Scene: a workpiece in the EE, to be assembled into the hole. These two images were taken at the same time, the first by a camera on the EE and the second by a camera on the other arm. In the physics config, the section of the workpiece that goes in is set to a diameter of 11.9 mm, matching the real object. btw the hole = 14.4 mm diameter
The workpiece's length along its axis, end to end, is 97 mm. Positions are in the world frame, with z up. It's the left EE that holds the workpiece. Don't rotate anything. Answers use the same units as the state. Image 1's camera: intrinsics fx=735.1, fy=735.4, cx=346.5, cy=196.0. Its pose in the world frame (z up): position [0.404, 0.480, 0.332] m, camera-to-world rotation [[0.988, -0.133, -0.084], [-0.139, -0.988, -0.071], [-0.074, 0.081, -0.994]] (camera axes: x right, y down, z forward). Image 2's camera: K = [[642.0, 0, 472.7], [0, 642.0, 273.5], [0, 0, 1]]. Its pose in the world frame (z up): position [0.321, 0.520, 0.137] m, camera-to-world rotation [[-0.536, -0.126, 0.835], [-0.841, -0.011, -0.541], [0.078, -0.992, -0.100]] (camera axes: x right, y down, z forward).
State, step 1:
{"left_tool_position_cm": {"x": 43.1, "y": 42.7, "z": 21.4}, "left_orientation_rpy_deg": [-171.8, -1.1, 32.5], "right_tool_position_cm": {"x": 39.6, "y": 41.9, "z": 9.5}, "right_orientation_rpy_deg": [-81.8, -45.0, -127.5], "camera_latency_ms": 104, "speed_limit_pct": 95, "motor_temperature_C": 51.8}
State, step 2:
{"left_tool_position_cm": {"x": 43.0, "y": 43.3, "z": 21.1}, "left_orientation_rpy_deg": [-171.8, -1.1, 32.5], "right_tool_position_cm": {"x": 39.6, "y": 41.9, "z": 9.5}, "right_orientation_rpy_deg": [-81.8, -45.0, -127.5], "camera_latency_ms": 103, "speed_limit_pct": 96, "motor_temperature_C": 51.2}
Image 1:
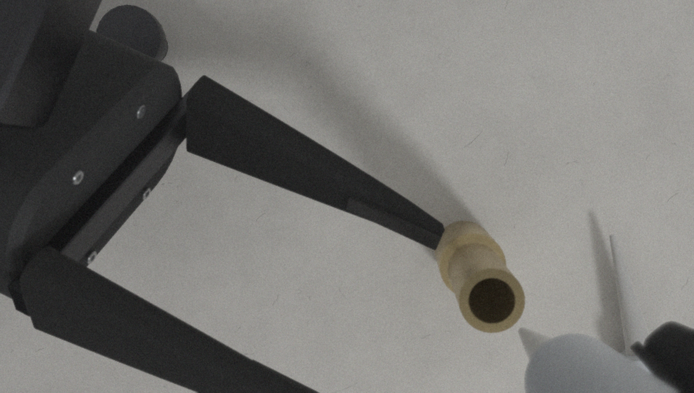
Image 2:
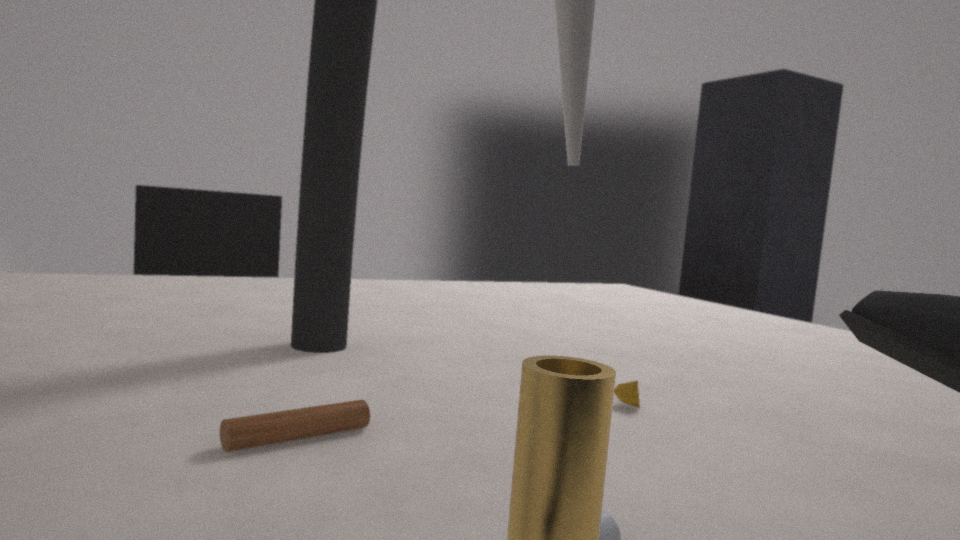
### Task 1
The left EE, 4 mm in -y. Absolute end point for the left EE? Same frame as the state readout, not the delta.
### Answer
{"x": 43.0, "y": 42.9, "z": 21.1}
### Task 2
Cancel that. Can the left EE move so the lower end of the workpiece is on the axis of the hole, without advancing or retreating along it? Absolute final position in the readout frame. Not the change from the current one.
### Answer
{"x": 42.7, "y": 43.1, "z": 21.1}
